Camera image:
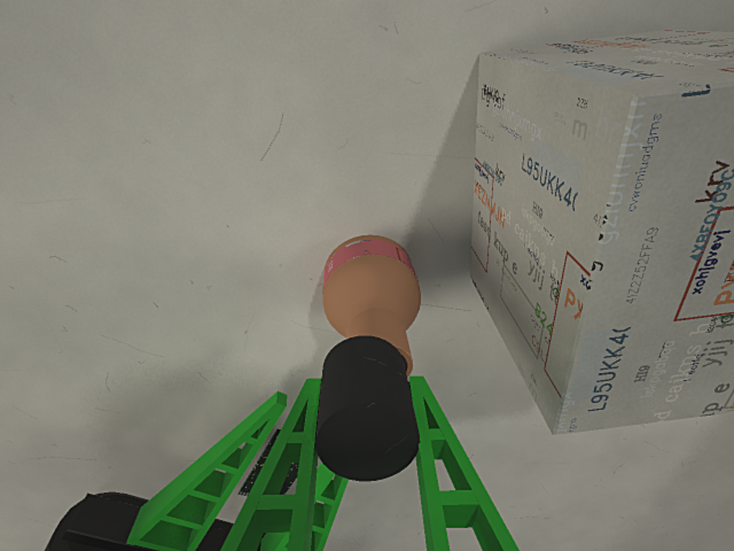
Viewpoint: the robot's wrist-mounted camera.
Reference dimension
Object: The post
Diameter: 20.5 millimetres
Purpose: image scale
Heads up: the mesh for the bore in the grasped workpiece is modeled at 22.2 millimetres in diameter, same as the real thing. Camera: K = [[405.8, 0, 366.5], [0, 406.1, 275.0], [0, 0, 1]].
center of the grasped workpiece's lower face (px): [363, 370]
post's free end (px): [381, 368]
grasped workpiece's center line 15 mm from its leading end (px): [365, 403]
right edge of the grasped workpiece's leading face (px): [404, 365]
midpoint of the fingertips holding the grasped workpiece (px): [365, 385]
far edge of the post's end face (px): [383, 389]
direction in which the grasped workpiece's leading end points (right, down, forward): [-0.04, -0.40, 0.92]
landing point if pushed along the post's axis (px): [363, 363]
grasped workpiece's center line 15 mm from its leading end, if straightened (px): [367, 410]
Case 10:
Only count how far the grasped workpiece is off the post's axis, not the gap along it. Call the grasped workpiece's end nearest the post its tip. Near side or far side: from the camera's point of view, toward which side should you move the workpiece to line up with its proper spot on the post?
Far side
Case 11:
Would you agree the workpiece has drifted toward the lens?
Yes
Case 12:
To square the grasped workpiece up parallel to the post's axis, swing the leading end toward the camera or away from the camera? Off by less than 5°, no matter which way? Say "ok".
toward
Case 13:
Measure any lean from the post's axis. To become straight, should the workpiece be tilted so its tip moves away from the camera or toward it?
It should be tilted so its tip moves toward the camera.
